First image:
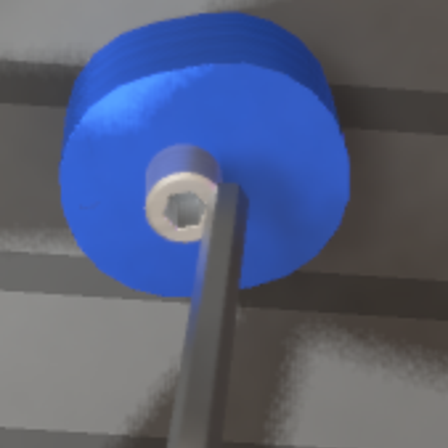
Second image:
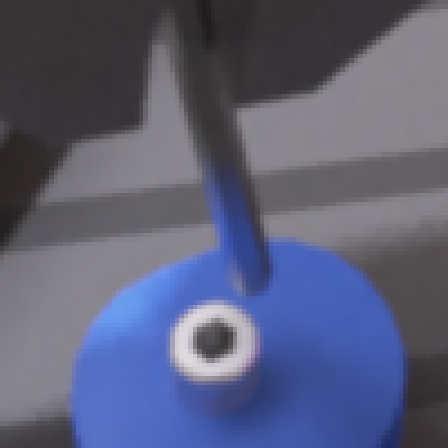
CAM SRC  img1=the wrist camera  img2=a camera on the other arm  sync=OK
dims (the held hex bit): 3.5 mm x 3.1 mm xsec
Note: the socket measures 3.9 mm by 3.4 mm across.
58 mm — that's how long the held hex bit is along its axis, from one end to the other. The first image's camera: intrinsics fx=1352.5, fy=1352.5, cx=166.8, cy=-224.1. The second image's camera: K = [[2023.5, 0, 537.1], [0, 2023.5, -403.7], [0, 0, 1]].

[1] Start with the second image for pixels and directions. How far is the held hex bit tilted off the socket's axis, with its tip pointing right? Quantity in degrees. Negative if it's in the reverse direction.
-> 7
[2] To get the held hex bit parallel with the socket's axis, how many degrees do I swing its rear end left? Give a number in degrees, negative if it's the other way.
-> -7
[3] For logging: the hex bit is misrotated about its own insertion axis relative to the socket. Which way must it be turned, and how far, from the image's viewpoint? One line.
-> counterclockwise 11 degrees
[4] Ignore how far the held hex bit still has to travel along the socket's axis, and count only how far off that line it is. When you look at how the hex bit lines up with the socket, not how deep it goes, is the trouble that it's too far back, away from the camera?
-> Yes
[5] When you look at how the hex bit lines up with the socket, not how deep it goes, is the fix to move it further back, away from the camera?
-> No
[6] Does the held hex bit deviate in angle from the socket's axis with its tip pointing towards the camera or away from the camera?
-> Away
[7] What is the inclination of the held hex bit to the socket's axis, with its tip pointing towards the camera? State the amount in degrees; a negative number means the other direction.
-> -3
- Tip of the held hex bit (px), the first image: [228, 197]
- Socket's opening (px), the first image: [185, 210]
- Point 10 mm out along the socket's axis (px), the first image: [188, 279]
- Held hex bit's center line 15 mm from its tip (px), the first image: [213, 310]
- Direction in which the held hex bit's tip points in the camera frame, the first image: [0.12, -0.27, 0.96]
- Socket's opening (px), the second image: [214, 339]
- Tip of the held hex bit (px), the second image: [252, 279]
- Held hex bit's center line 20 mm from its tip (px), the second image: [217, 140]
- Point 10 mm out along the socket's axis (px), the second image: [212, 267]
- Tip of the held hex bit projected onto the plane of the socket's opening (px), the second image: [252, 297]
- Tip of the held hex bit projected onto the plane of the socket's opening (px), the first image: [227, 181]
